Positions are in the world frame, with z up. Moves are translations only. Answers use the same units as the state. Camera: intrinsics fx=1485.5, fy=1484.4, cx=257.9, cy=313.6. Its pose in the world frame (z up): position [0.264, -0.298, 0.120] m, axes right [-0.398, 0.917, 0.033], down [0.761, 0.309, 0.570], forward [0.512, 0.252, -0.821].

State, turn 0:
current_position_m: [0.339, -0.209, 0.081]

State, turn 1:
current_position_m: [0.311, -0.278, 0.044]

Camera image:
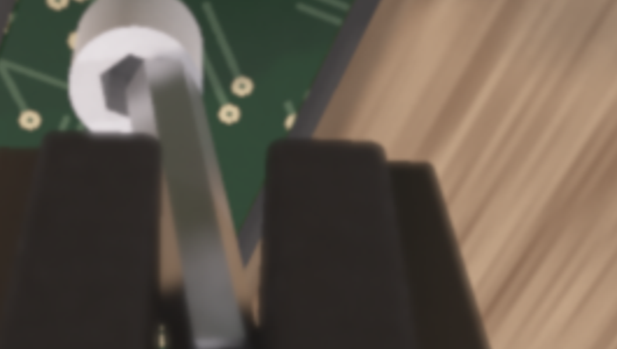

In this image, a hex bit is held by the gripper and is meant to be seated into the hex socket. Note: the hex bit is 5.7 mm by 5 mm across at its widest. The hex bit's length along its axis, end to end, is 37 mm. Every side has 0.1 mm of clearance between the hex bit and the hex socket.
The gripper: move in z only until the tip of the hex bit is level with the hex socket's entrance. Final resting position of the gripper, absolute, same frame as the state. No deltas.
[0.311, -0.278, 0.044]
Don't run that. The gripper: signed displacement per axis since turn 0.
[-0.028, -0.069, -0.037]
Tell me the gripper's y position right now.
-0.278 m
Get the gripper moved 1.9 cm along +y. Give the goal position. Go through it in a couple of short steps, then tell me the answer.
Now at [0.311, -0.278, 0.044]
Move by [0.000, 0.019, 0.000]
x: 0.311 + 0.000 = 0.311
y: -0.278 + 0.019 = -0.259
z: 0.044 + 0.000 = 0.044
Answer: [0.311, -0.259, 0.044]
